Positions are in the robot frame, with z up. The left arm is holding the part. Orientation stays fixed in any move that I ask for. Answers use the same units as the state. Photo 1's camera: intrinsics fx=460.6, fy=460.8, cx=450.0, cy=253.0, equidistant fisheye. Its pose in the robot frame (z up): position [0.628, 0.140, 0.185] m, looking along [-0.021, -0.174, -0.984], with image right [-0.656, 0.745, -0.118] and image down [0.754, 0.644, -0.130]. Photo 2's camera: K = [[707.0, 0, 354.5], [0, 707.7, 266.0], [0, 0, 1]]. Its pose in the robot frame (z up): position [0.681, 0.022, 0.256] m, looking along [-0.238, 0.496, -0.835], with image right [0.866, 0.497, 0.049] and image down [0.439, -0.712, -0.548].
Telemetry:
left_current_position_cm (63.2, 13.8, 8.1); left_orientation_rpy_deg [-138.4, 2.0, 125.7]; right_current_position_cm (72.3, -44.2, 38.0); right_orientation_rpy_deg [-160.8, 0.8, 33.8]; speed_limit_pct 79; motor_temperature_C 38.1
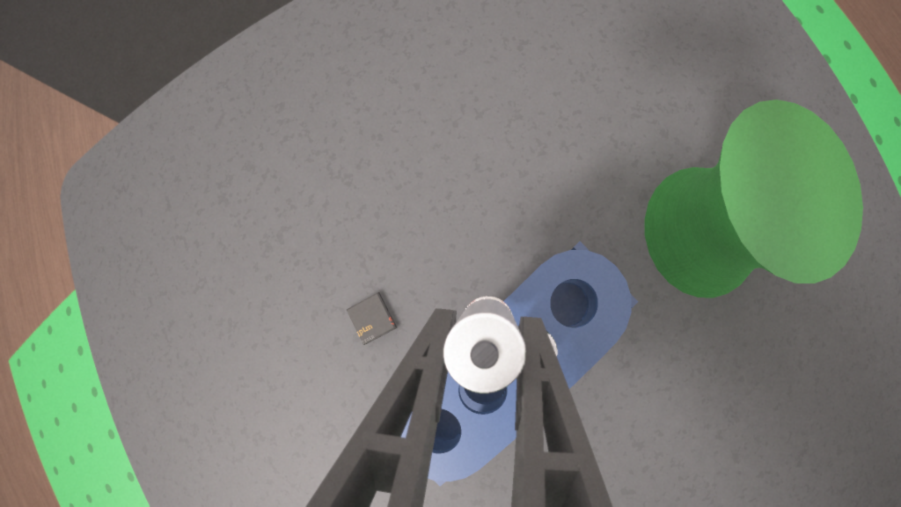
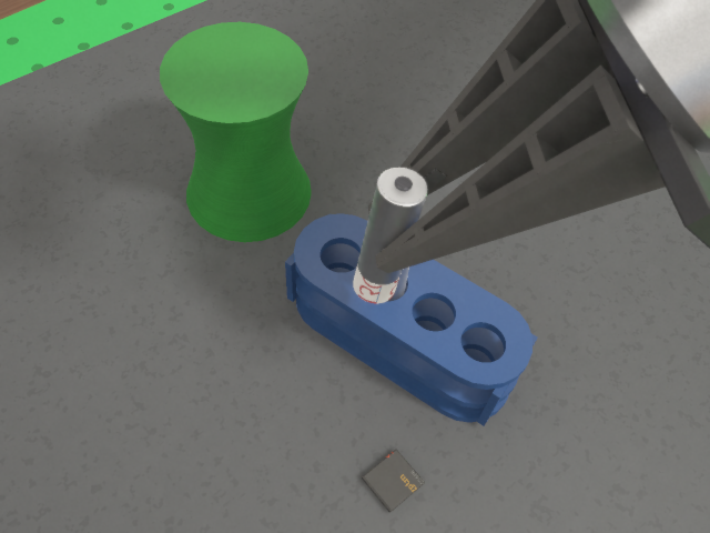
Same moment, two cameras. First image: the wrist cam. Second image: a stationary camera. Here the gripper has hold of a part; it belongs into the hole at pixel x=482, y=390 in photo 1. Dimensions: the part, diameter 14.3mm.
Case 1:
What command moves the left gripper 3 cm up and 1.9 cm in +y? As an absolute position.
(63.2, 15.7, 11.1)
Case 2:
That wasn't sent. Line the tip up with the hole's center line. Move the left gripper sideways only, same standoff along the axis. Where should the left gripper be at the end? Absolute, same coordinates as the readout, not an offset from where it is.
(65.1, 15.2, 8.1)
